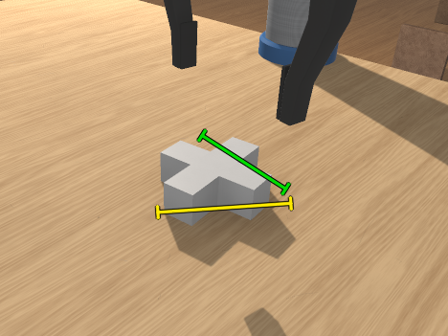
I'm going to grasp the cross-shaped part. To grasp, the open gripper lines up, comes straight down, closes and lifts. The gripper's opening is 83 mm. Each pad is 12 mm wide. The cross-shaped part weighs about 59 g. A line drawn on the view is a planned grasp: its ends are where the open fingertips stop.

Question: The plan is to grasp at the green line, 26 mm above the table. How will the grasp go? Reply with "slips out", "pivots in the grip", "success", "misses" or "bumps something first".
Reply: misses
